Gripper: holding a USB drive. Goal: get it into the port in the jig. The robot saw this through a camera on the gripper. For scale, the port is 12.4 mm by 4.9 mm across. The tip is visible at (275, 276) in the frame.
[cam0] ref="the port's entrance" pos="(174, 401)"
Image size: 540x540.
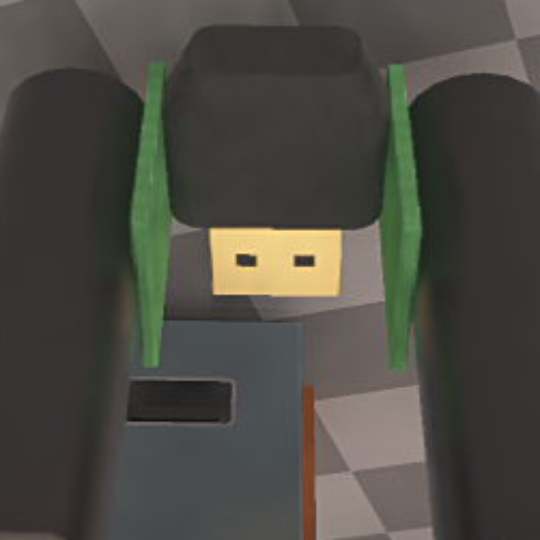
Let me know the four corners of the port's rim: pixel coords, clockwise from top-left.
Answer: (119, 379), (232, 381), (230, 423), (115, 421)
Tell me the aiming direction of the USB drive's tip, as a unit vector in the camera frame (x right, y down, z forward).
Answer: [0.02, 0.75, 0.66]
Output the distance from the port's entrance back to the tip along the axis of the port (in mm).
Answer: 24.8 mm
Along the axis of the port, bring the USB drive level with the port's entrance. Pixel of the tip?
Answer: (274, 412)
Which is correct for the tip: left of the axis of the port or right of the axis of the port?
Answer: right
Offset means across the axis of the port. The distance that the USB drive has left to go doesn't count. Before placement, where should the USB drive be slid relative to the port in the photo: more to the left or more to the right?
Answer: It should be slid more to the left.
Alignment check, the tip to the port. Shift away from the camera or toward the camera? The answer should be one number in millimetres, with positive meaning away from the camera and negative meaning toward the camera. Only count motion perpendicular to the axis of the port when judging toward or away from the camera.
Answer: 1.8
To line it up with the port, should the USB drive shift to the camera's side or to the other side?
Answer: the other side
